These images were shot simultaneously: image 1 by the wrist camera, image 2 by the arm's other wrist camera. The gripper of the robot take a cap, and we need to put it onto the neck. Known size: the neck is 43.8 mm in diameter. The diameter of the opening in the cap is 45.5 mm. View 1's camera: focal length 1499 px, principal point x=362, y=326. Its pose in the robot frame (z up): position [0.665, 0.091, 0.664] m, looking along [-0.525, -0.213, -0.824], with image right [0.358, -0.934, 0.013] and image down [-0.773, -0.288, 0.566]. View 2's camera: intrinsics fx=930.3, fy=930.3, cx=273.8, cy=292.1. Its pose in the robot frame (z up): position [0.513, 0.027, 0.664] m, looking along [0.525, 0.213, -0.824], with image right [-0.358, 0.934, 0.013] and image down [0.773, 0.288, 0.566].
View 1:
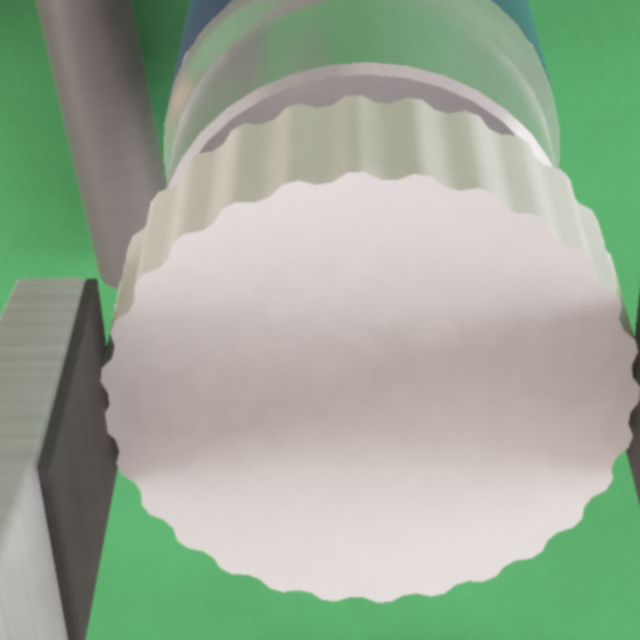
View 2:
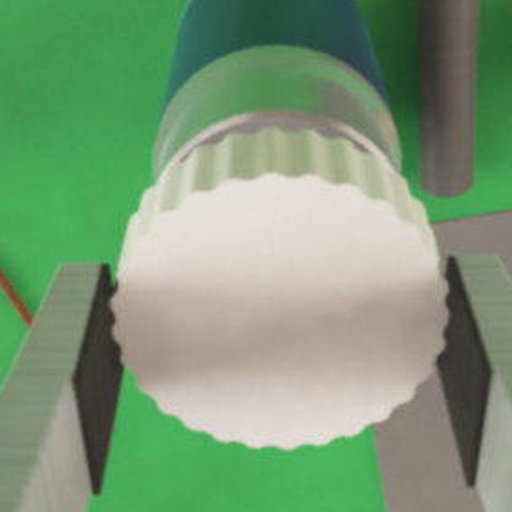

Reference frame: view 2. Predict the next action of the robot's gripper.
It's lined up and straight, so push it straight on.
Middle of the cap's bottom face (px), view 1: x=367, y=320
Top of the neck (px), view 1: x=364, y=256
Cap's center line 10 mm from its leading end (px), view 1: x=370, y=380
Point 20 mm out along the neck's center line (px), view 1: x=367, y=367
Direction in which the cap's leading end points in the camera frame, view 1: [-0.02, -0.57, 0.82]
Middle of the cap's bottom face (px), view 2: x=279, y=271
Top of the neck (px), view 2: x=279, y=232
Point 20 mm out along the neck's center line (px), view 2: x=281, y=300
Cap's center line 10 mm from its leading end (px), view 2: x=280, y=308
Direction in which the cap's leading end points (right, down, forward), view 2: [-0.01, -0.56, 0.83]
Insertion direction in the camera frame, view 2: [-0.01, -0.57, 0.82]
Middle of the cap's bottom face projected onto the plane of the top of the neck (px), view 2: x=278, y=232
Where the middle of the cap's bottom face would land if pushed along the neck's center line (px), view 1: x=366, y=256
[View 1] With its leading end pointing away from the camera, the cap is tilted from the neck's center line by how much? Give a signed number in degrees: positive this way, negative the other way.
-0.1
